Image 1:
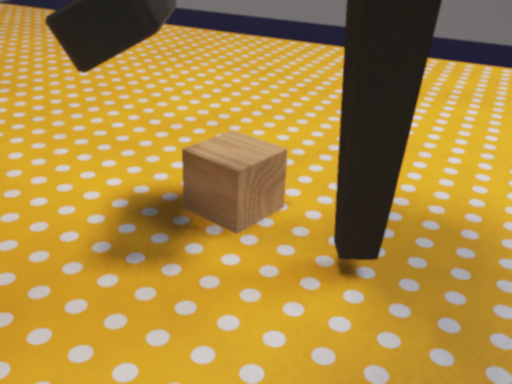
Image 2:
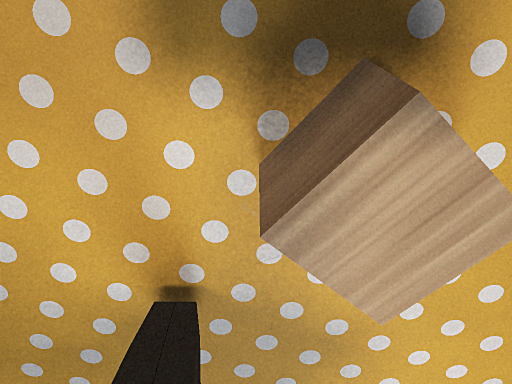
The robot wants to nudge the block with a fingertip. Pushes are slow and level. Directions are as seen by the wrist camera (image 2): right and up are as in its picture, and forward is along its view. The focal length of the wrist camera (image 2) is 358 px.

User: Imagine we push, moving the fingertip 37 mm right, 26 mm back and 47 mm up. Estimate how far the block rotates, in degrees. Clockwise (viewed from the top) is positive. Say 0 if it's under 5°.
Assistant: 28
